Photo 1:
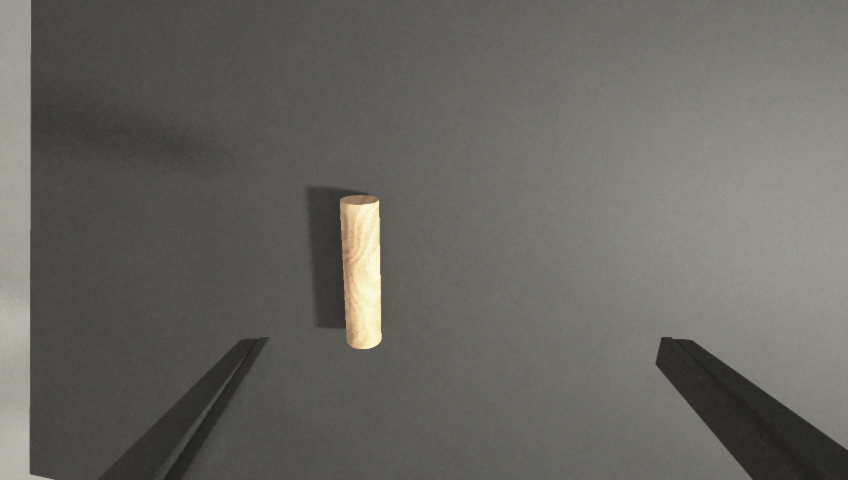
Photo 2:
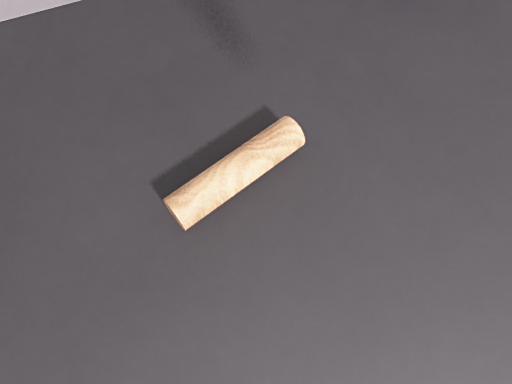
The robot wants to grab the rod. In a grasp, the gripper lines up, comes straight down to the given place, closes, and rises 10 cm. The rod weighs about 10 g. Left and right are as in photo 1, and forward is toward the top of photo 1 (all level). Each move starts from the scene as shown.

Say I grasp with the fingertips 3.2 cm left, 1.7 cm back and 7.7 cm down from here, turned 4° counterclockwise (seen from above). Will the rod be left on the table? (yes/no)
yes

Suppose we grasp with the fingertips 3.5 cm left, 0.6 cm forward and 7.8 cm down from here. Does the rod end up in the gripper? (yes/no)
no
